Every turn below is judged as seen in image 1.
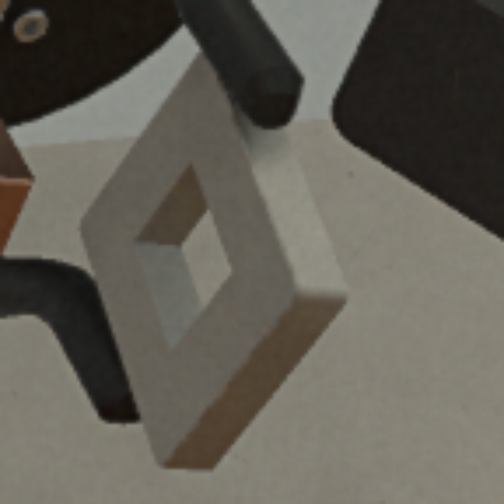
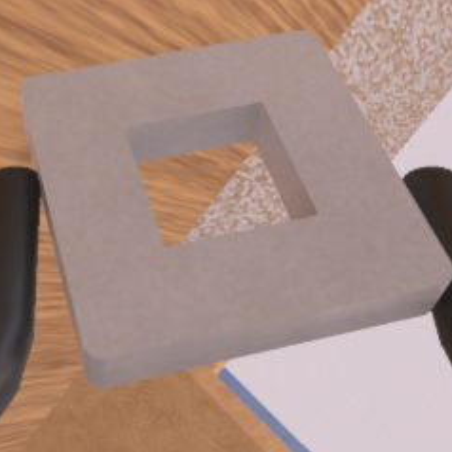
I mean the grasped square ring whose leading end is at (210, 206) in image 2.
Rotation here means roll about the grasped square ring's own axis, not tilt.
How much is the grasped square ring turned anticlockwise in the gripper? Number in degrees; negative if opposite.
-13

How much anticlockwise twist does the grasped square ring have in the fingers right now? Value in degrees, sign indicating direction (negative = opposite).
-13
